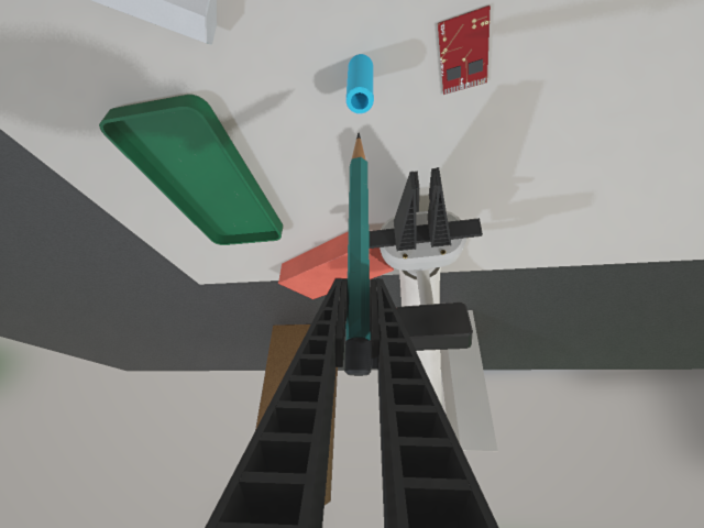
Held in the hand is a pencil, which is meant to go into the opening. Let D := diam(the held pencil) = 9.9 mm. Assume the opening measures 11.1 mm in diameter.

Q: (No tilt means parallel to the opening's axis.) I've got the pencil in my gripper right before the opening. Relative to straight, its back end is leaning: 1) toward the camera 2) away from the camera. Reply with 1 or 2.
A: 2

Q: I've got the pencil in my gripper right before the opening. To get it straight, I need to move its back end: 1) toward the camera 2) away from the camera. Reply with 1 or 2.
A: 1

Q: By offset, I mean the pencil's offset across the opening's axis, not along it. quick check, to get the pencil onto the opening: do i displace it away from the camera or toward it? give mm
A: away from the camera, 3.3 mm

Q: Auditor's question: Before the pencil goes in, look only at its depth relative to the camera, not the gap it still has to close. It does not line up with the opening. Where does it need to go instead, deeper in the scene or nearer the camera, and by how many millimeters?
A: Deeper in the scene, 3.3 mm
